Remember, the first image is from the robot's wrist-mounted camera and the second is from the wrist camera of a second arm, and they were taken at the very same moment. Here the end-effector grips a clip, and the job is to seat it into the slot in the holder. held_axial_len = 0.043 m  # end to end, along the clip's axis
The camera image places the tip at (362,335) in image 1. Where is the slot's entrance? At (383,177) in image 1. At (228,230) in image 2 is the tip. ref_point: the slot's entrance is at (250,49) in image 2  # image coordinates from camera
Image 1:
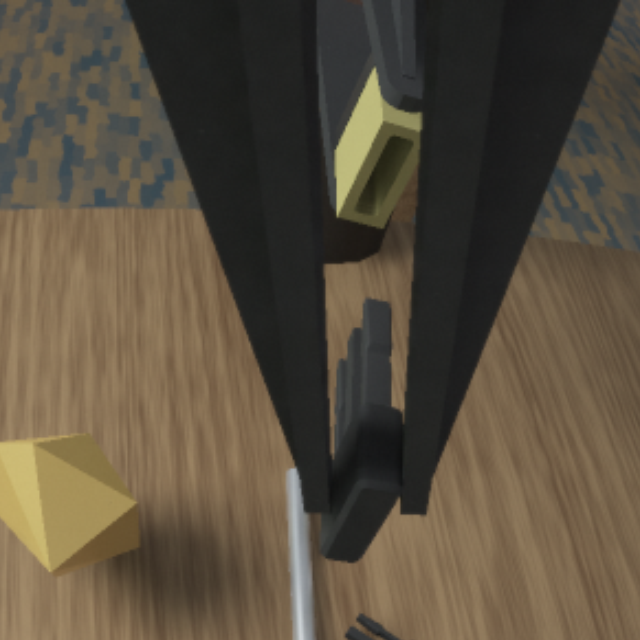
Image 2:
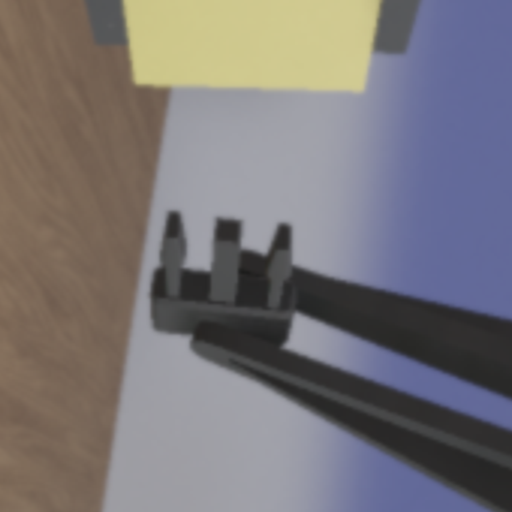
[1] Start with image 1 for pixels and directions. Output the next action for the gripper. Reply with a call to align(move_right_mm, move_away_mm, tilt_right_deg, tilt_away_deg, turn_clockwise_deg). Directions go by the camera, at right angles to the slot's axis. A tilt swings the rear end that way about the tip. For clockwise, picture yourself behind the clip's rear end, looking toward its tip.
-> align(6.3, -0.4, 3, -1, 4)
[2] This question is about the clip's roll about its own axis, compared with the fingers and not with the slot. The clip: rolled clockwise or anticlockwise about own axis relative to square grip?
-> Clockwise
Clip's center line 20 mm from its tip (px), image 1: (361,416)
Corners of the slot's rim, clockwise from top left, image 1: (390,134), (415,141), (375,217), (352,211)
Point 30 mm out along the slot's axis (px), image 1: (390,264)
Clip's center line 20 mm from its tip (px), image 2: (224,276)
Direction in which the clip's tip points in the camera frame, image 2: [0.04, -0.44, -0.90]
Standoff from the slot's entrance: 50 mm
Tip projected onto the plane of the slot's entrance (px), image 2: (227,85)
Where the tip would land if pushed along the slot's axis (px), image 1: (355,180)
